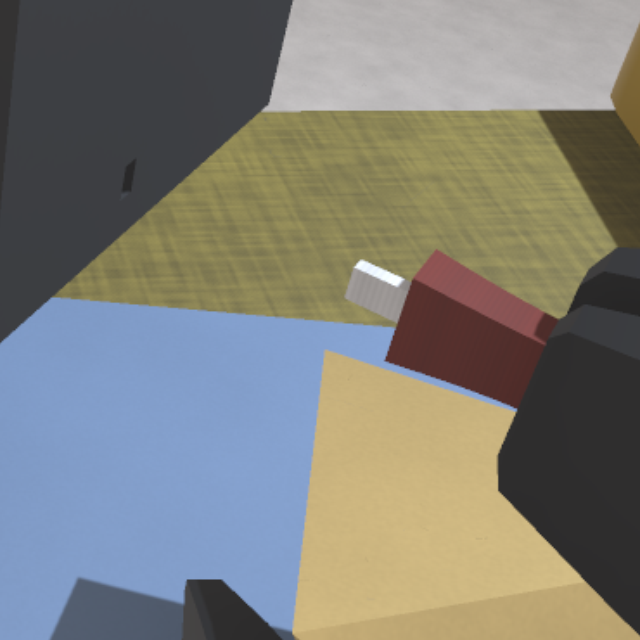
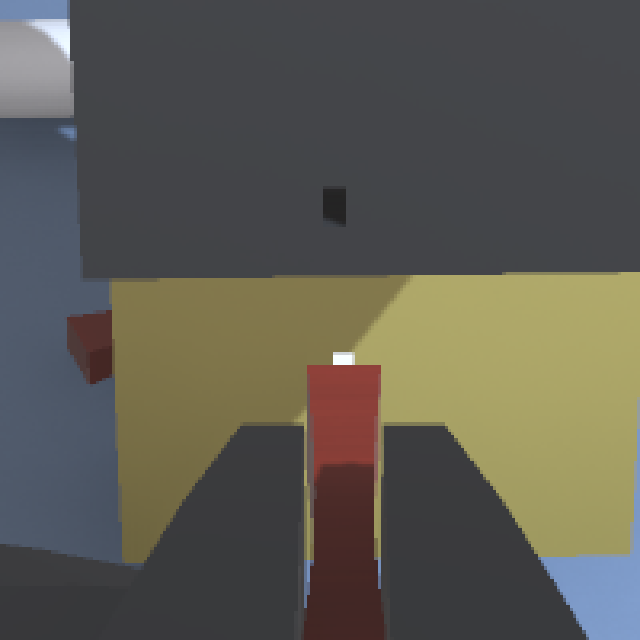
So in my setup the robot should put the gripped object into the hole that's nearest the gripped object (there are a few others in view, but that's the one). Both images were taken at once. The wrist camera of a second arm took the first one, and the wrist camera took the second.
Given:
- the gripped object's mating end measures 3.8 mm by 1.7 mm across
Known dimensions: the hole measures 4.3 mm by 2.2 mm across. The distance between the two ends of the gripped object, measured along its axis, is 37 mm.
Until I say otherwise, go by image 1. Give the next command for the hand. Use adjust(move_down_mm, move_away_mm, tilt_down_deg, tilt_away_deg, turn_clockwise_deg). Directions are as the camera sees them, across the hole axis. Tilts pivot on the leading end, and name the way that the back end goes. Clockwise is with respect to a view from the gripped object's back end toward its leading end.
adjust(0.0, -0.1, -1, 1, -1)
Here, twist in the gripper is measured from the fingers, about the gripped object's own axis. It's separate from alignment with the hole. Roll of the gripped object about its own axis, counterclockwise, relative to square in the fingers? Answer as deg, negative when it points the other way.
-1
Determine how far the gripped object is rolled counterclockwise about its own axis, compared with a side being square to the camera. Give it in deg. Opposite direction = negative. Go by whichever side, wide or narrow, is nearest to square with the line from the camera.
36
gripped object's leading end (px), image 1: (352, 278)
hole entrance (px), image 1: (128, 179)
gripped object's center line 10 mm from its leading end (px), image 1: (453, 325)
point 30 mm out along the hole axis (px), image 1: (403, 301)
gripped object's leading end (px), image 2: (342, 371)
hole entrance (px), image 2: (334, 207)
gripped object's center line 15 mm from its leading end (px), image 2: (343, 492)
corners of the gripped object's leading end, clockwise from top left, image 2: (333, 352), (353, 352), (352, 390), (332, 390)
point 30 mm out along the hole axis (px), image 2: (342, 409)
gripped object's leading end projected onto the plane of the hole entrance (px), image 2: (336, 208)
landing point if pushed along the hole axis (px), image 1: (128, 179)
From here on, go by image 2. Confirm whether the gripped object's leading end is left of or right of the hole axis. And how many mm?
0 mm
